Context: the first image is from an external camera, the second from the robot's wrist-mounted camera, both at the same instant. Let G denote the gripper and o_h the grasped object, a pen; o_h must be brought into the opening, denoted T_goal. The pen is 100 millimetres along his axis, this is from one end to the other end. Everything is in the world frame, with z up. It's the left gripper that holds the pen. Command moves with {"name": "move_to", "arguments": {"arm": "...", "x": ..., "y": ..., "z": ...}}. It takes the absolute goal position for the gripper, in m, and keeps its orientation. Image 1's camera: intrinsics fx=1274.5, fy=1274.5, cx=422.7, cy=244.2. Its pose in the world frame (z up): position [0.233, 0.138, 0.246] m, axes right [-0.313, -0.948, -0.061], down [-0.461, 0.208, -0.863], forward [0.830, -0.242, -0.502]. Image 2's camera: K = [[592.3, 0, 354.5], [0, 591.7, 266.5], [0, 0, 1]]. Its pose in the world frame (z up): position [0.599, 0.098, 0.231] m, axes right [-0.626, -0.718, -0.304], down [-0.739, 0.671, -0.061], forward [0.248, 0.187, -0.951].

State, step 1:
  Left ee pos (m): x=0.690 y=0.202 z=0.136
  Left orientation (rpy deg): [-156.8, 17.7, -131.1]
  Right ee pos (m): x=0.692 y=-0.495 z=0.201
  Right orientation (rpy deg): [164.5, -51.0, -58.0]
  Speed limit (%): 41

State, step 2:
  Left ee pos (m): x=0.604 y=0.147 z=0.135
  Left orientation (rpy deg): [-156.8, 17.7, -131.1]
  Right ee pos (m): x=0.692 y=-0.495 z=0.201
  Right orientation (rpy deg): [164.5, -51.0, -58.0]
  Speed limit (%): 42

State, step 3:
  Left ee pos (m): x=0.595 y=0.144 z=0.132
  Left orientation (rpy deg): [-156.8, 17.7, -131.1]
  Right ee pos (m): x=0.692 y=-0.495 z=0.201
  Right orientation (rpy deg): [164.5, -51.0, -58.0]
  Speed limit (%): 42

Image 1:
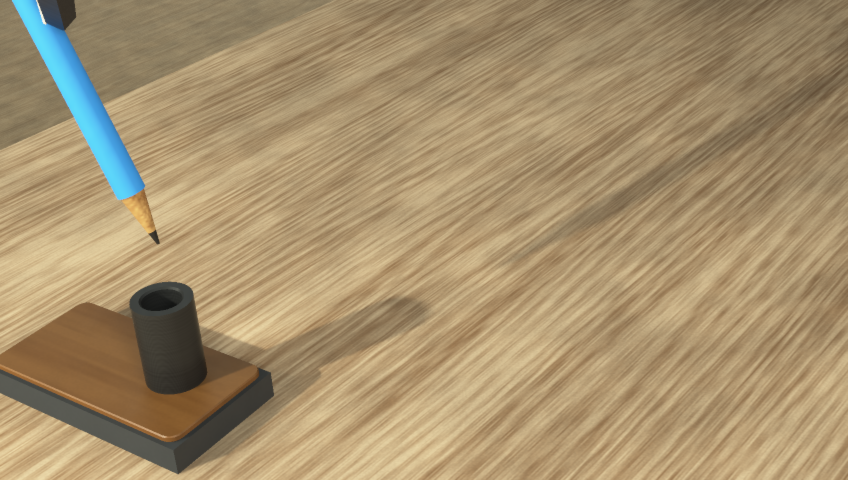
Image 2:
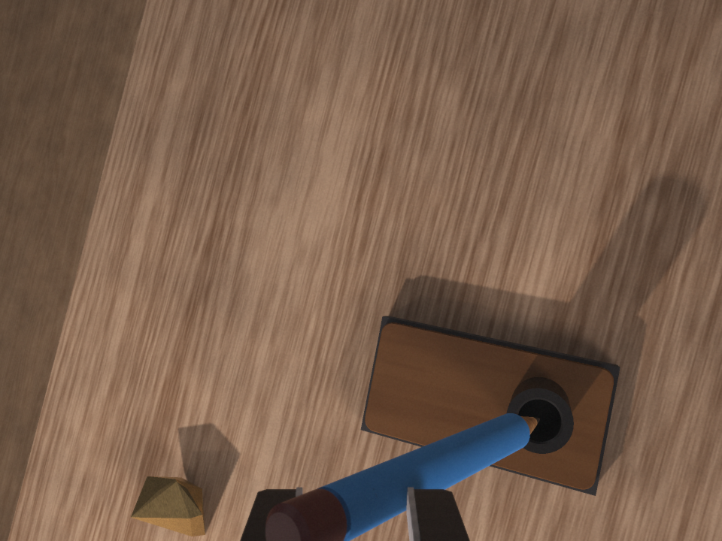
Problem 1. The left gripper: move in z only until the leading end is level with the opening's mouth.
{"name": "move_to", "arguments": {"arm": "left", "x": 0.595, "y": 0.144, "z": 0.115}}
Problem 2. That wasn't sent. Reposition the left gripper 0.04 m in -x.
{"name": "move_to", "arguments": {"arm": "left", "x": 0.555, "y": 0.144, "z": 0.132}}
